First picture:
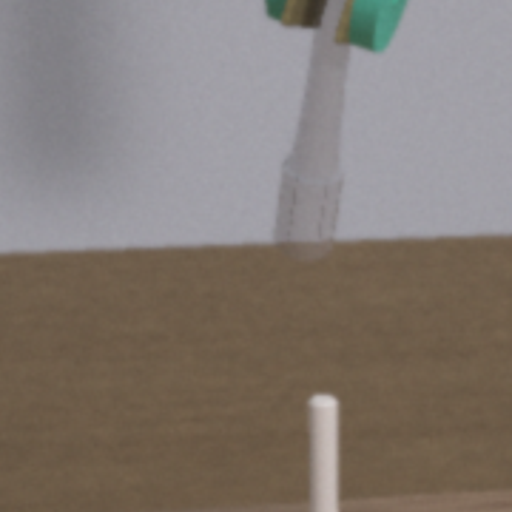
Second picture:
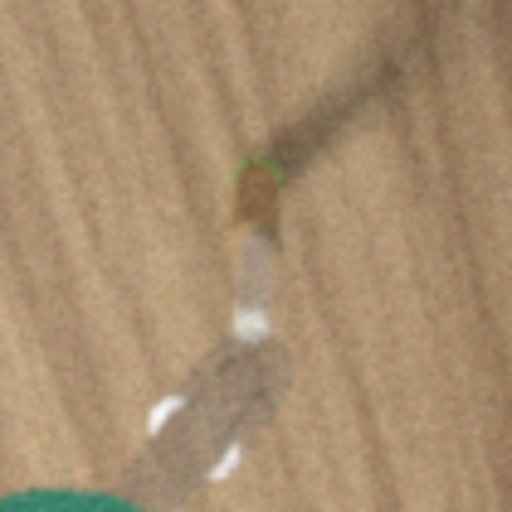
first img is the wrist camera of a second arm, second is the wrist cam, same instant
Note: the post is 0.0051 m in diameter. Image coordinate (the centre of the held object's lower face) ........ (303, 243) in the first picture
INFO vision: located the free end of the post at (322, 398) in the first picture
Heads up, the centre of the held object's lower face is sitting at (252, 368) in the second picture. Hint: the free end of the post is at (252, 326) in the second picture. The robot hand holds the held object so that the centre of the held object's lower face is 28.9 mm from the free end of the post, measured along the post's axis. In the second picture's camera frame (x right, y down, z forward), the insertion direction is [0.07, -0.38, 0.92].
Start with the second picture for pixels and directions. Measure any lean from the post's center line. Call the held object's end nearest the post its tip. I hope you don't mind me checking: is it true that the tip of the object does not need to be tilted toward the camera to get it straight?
Yes
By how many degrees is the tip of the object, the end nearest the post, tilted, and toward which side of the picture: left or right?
21° to the right
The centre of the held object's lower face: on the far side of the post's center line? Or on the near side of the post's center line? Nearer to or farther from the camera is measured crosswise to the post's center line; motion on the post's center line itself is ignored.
near side
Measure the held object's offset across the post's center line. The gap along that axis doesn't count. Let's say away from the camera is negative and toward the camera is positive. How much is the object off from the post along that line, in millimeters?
+3.4 mm
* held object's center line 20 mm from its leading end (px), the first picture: (316, 150)
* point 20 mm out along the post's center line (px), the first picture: (321, 292)
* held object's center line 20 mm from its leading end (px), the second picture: (182, 453)
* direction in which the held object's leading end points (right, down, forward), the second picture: [0.43, -0.52, 0.73]
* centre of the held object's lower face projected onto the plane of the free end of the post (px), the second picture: (254, 302)
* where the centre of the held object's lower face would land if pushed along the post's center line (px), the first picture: (304, 397)
